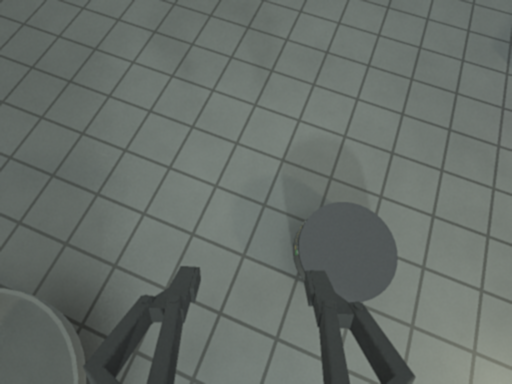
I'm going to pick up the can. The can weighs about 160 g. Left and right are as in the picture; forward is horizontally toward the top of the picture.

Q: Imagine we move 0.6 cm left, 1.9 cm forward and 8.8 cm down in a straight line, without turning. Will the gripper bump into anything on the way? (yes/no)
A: yes
